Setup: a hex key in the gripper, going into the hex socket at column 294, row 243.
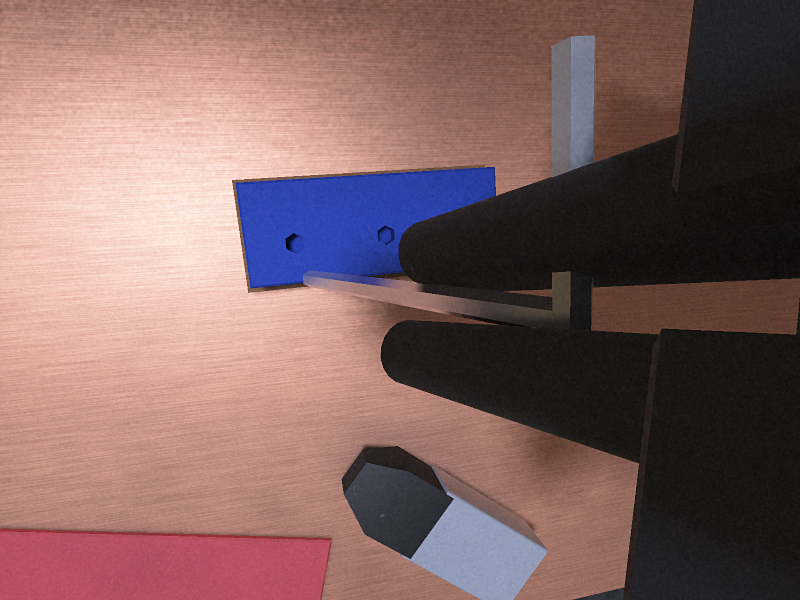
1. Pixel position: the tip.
(309,278)

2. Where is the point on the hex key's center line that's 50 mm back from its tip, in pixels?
(420,295)

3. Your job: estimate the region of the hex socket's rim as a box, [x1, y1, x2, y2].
[285, 233, 304, 253]

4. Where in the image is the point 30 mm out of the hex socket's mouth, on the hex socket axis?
(291,244)

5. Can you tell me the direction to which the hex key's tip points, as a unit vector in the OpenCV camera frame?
[-0.53, -0.11, 0.84]

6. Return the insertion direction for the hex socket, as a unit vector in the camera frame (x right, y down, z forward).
[-0.20, -0.15, 0.97]

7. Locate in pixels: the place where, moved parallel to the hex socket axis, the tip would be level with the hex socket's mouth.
(309,278)

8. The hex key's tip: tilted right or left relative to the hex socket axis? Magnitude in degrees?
left, 20.2°

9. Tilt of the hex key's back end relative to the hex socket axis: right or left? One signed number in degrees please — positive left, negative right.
-20.2

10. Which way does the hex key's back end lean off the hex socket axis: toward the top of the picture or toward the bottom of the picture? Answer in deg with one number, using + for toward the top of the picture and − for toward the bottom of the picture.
1.1

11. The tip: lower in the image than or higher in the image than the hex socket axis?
lower

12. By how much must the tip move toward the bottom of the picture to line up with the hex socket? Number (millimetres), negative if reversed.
-9.1

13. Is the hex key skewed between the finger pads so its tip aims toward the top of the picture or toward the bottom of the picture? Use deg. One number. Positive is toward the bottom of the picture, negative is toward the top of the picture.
-5.3
